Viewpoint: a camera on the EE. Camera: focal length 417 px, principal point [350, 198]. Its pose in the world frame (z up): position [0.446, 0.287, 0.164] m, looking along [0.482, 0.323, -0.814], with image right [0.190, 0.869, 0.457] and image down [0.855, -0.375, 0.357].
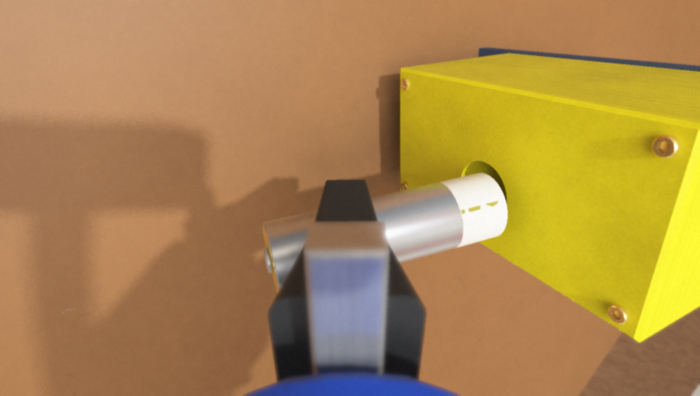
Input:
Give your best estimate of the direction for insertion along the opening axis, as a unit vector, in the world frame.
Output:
[0.16, 0.99, 0.00]
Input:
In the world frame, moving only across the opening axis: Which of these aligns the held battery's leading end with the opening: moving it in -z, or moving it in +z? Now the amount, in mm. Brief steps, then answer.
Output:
Move down in the image ≈ -4.2 mm, along [0.82, -0.13, 0.55]
Move away from the camera ≈ 4.6 mm, along [0.55, -0.09, -0.83]
z: -4.2 × 0.55 + 4.6 × -0.83 = -6.1 mm
Final answer: -z, 6.1 mm
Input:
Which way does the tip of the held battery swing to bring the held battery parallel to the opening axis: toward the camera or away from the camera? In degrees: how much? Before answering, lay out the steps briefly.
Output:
If it were straight, the held battery would be seen about 50° from end-on
It's seen about 57° from end-on
Its back end leans 57 - 50 = 7° away from the camera, so its tip points toward the camera
Final answer: away, 7°
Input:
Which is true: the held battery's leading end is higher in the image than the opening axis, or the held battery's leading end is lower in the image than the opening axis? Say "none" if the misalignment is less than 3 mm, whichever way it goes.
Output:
lower
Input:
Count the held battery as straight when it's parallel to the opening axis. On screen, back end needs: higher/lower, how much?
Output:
Lower, 3°
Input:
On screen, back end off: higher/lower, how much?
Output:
Higher, 3°
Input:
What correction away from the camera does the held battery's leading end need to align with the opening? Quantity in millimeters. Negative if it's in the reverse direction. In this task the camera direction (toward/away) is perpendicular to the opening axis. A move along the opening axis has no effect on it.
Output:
4.6
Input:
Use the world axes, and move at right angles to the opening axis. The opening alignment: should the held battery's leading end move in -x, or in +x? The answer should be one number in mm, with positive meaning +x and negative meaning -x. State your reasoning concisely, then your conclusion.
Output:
Move down in the image ≈ -4.2 mm, along [0.82, -0.13, 0.55]
Move away from the camera ≈ 4.6 mm, along [0.55, -0.09, -0.83]
x: -4.2 × 0.82 + 4.6 × 0.55 = -0.9 mm
Final answer: -0.9
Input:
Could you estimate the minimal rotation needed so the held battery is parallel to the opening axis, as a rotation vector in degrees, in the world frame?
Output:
[-8, 1, -2]
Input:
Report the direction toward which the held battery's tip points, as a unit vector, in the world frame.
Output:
[0.12, 0.98, 0.14]
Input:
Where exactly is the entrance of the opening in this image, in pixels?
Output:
[481, 192]
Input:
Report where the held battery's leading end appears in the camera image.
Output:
[486, 204]
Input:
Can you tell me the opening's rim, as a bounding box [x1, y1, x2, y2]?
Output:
[460, 160, 506, 223]
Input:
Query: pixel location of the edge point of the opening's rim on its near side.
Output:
[504, 185]
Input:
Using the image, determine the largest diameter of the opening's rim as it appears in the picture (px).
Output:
65 px
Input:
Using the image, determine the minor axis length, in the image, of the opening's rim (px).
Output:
44 px
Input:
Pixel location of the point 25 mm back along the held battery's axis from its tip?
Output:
[416, 222]
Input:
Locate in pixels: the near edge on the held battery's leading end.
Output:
[505, 199]
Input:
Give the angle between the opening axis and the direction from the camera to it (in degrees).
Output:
50°
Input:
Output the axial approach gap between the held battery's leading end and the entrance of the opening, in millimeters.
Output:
3.7 mm
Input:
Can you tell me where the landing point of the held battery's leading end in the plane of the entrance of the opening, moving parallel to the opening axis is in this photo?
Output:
[495, 201]
